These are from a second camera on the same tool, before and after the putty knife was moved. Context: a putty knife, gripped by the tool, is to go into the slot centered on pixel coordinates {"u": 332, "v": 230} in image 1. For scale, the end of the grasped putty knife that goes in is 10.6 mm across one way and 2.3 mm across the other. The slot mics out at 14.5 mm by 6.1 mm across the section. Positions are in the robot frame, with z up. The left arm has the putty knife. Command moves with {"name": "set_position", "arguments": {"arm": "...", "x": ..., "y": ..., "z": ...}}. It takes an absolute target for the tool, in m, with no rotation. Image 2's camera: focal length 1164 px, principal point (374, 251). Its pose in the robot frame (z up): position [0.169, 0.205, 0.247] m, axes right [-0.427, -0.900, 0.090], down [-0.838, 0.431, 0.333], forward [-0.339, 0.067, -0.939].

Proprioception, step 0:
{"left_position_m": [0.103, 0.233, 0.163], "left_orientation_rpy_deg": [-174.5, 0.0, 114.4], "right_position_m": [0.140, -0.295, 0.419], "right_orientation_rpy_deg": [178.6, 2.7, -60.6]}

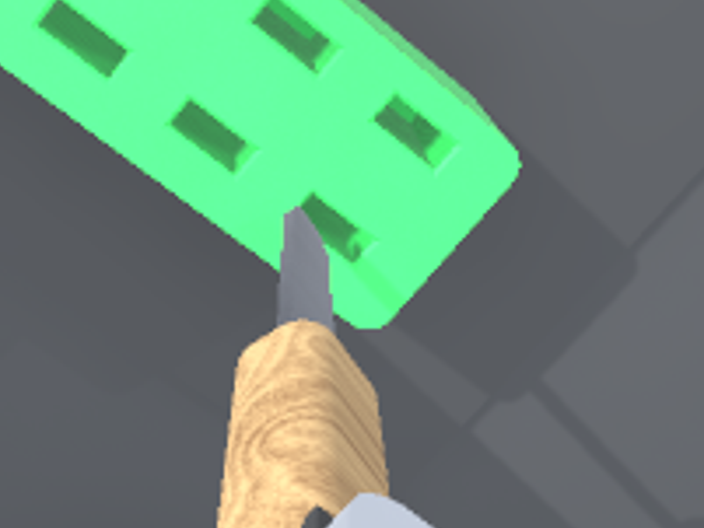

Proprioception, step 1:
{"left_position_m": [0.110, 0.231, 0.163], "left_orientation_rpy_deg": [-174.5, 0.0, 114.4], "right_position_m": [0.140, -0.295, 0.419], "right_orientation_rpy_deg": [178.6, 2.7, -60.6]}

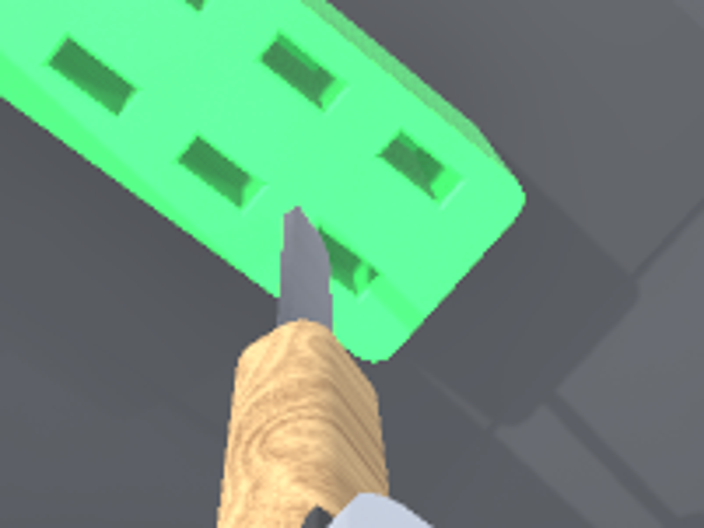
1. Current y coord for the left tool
0.231 m
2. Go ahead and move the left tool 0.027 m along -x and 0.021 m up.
{"name": "set_position", "arguments": {"arm": "left", "x": 0.083, "y": 0.231, "z": 0.184}}
